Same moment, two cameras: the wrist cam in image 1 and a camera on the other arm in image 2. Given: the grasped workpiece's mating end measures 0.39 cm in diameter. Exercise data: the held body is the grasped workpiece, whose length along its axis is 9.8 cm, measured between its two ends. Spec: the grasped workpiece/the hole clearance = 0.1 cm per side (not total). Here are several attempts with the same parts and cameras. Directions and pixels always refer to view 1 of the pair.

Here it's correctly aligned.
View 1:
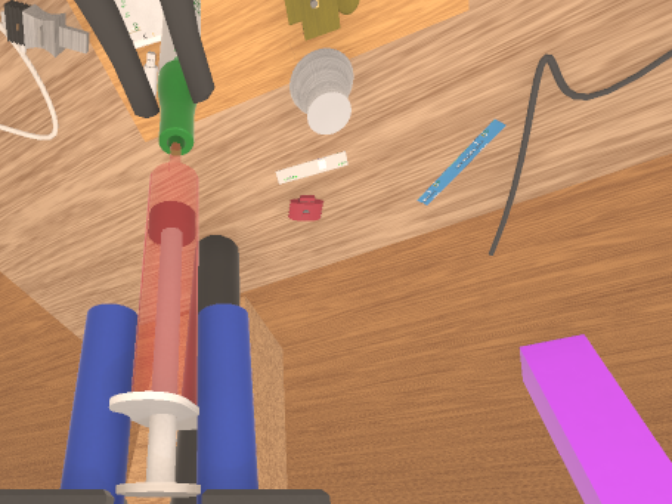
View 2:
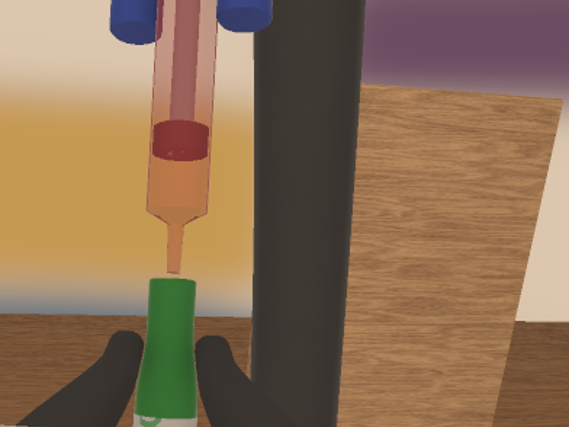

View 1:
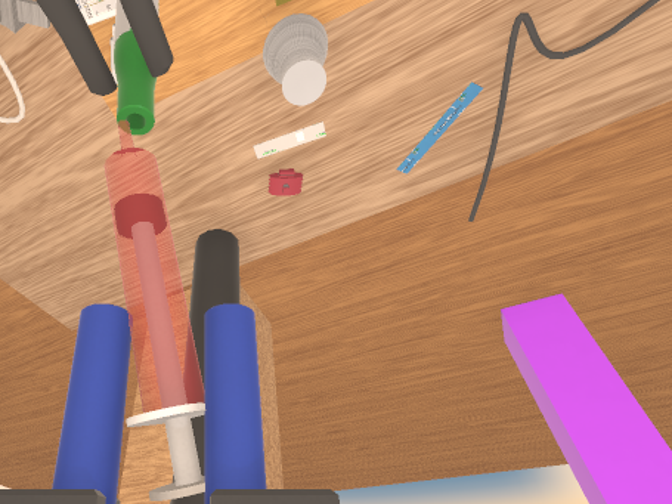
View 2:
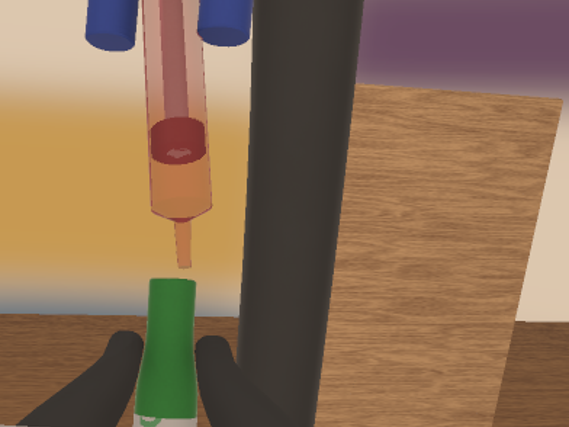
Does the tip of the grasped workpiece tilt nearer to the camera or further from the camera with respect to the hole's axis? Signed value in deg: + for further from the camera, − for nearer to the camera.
-6
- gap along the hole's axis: 0.28 cm

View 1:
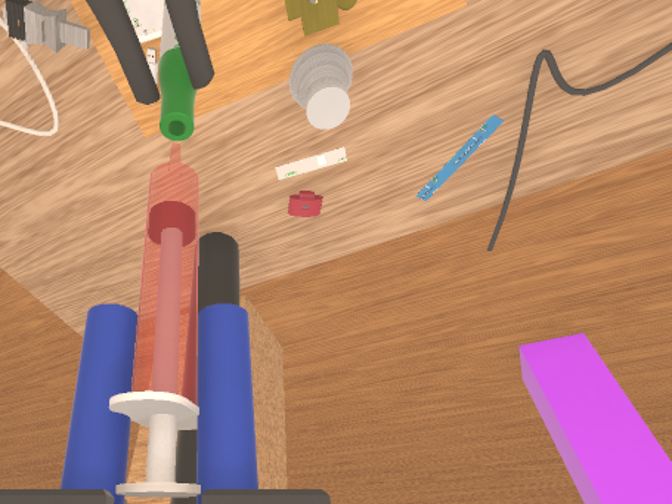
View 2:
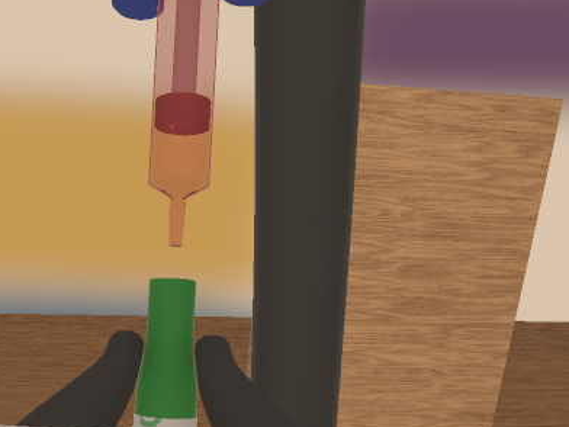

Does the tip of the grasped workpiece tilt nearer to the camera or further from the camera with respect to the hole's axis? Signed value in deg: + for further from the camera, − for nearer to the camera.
0
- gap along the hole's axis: 0.81 cm

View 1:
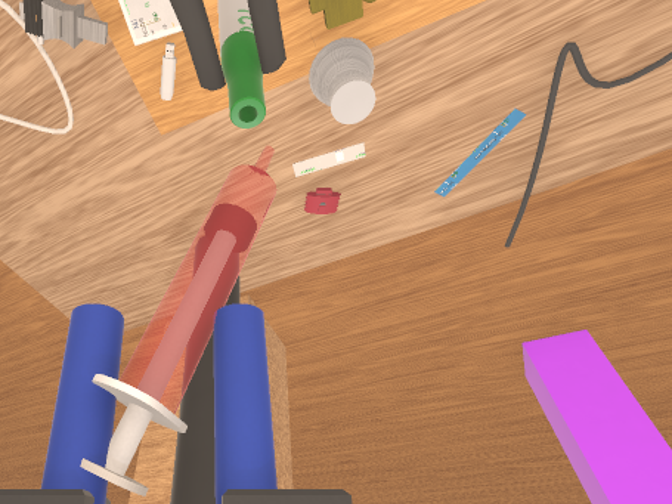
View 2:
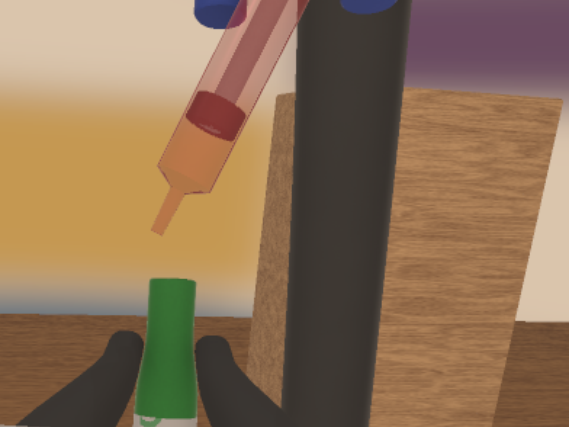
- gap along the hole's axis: 1.16 cm

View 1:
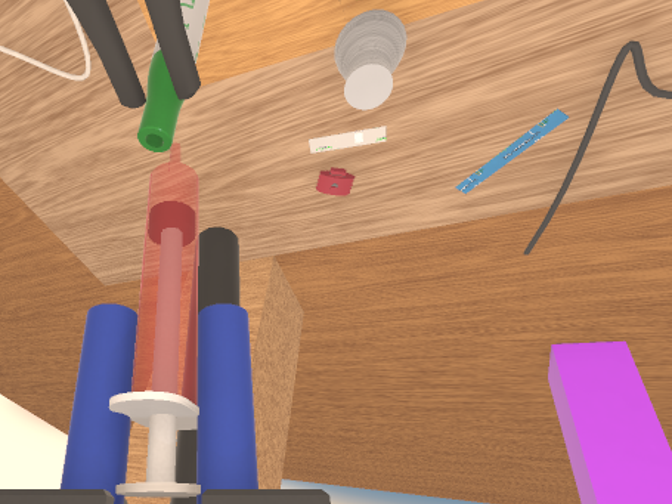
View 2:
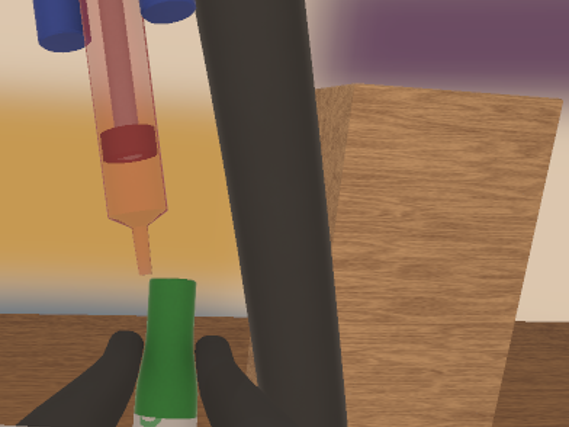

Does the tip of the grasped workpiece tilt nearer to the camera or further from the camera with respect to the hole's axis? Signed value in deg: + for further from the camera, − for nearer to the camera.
9
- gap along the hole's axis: 0.11 cm

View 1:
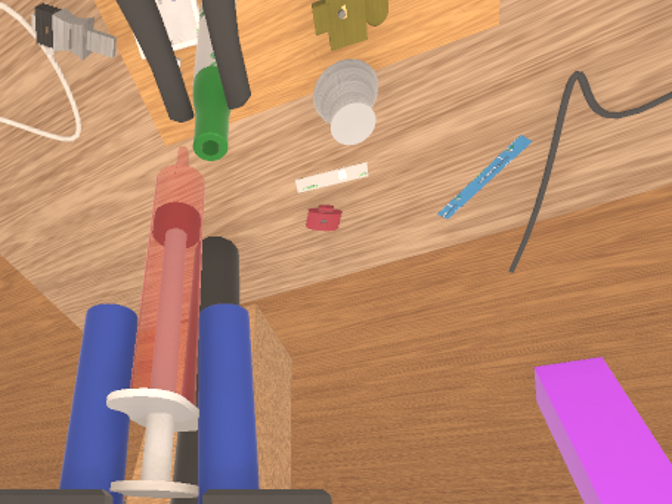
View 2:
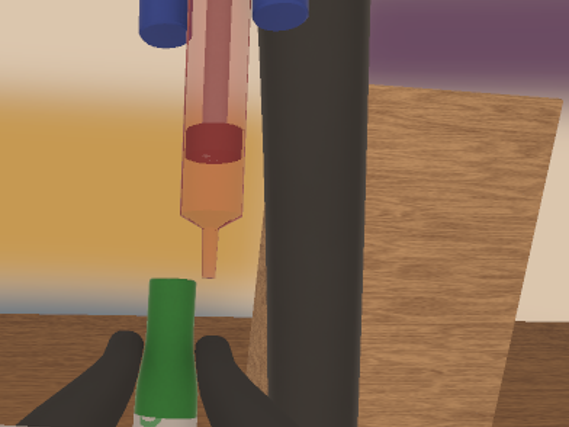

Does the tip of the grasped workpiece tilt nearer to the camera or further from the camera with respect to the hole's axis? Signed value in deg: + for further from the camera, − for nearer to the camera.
1
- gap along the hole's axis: 0.07 cm
